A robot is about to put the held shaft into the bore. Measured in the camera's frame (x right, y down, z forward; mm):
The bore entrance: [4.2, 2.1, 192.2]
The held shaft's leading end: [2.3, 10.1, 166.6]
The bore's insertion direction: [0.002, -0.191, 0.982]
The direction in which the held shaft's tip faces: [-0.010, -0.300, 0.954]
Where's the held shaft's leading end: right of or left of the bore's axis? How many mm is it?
Left, 1.8 mm

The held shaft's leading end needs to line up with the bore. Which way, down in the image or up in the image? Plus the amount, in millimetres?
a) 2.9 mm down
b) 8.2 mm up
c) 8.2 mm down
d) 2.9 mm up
d

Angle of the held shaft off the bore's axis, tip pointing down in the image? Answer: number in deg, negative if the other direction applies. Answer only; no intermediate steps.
-6

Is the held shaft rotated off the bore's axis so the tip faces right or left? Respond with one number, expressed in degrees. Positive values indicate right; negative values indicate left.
-1
